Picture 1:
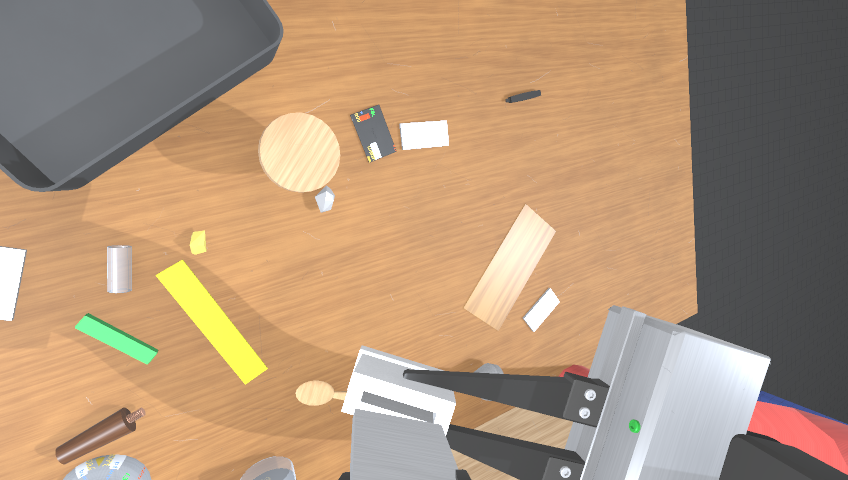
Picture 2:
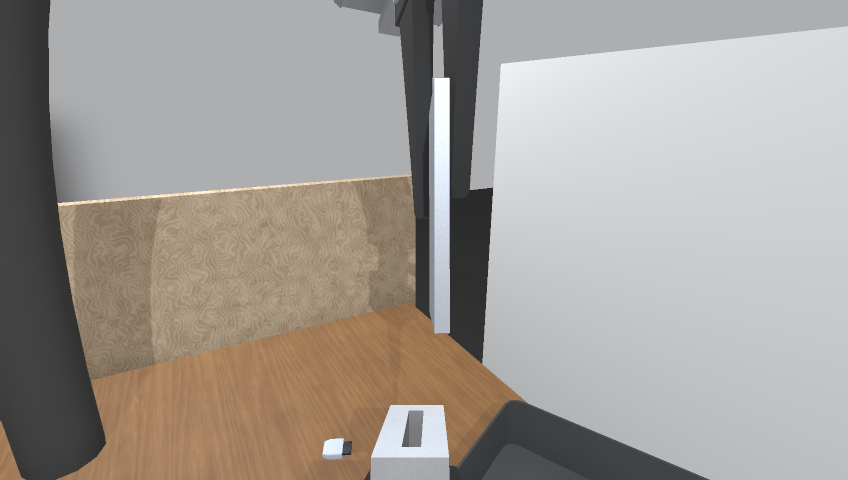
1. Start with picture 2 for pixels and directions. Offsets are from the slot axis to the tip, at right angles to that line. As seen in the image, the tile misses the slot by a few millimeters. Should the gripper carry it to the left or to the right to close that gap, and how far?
To the left, 6.3 mm

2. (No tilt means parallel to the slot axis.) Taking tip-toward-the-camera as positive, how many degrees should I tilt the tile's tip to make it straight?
7.9 degrees

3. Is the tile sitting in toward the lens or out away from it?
out

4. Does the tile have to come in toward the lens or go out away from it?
in
